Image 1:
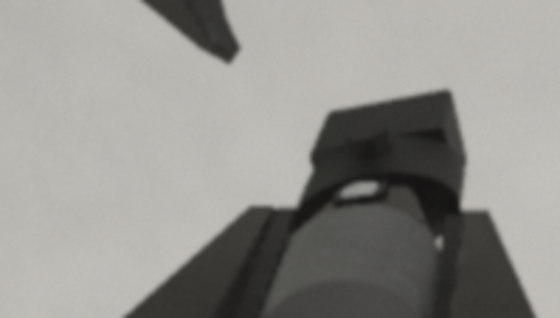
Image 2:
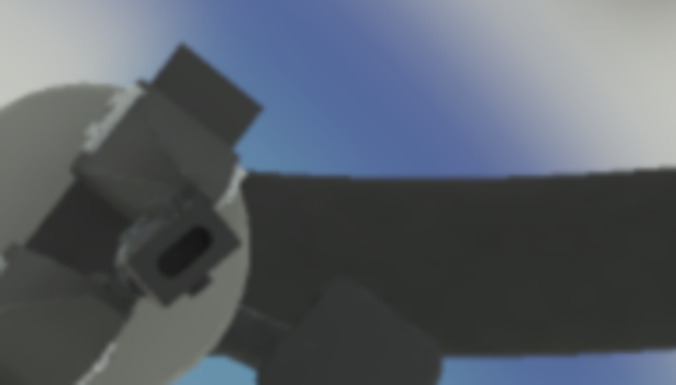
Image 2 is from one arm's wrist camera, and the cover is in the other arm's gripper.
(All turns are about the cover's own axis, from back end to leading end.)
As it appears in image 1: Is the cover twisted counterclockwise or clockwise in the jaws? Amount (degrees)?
counterclockwise, 13°

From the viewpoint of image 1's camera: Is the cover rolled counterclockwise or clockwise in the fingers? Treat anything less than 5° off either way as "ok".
counterclockwise

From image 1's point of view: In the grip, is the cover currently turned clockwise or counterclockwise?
counterclockwise
